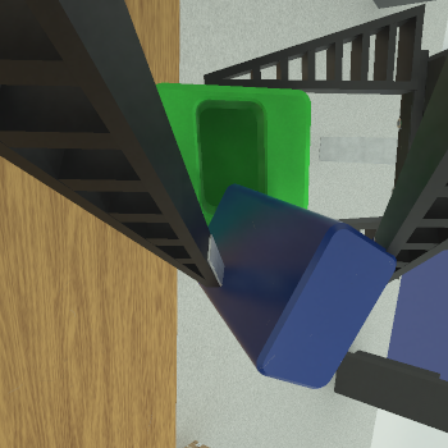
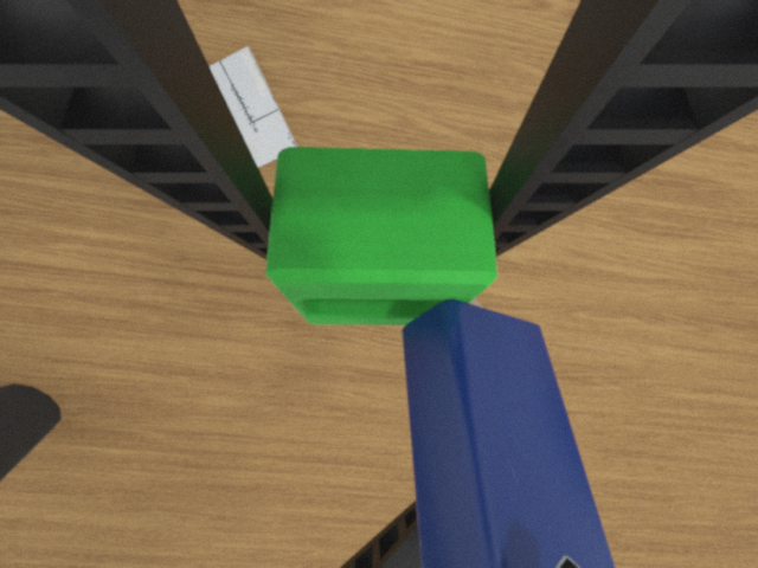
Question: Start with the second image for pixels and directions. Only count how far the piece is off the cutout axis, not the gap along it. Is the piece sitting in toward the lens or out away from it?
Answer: out
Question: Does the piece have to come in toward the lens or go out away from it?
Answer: in
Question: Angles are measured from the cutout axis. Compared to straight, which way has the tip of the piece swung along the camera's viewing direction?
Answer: Away from the camera
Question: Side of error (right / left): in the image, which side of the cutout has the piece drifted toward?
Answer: Right
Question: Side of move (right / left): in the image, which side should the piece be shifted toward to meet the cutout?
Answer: Left
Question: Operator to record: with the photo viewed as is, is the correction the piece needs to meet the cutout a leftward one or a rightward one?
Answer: Leftward
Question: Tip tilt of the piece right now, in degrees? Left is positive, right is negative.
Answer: +4.4°
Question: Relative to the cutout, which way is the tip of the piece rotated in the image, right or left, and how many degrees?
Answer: Left, 4.4 degrees
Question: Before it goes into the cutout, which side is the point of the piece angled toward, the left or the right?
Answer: It's angled toward the left.
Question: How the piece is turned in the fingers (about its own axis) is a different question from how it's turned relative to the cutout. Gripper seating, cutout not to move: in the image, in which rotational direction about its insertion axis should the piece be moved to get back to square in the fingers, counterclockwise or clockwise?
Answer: Counterclockwise
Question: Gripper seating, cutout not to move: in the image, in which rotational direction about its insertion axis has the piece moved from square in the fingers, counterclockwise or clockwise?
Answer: Clockwise
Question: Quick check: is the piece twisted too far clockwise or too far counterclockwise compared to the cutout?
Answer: clockwise
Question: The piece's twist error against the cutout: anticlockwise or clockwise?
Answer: The twist error is clockwise.
